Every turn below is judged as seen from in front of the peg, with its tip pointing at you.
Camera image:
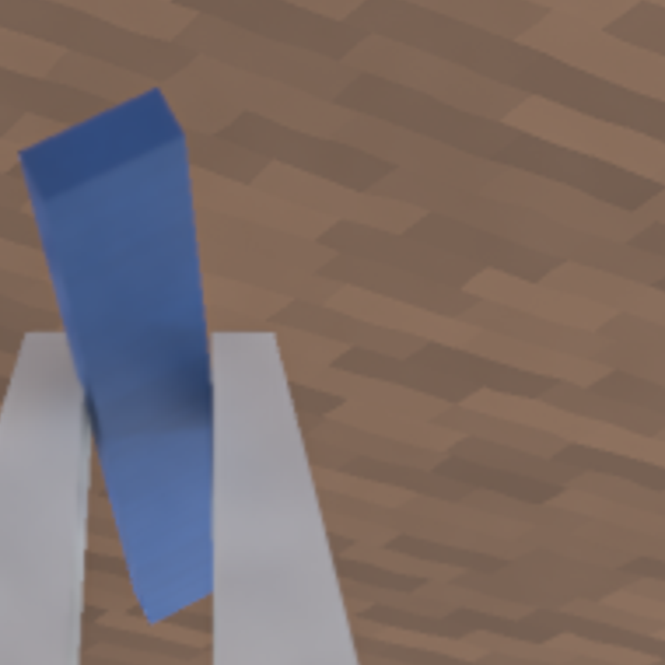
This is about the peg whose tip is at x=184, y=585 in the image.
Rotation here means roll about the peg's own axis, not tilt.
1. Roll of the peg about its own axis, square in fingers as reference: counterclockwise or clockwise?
Clockwise
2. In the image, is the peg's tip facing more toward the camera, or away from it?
Away
